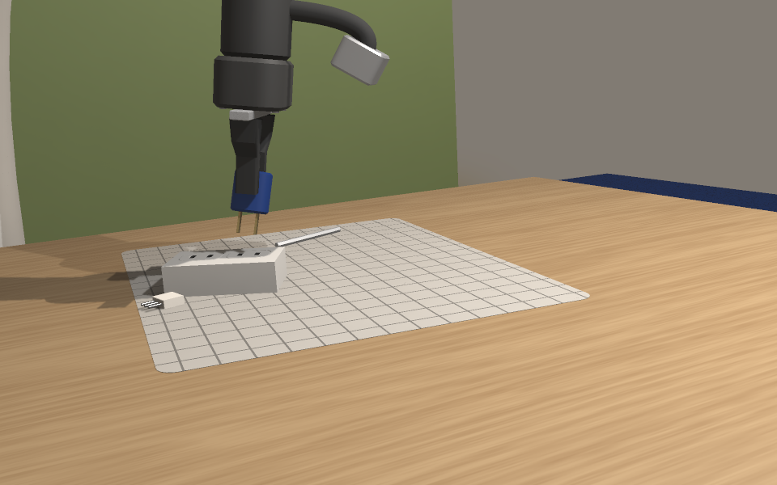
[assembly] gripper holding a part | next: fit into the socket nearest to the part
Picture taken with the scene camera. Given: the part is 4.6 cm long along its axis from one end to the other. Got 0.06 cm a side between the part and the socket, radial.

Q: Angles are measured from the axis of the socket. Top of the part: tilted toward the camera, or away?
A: Away
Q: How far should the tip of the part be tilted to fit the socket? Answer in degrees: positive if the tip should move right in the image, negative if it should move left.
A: +12°
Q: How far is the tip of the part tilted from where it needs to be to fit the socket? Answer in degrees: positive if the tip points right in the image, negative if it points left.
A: -12°
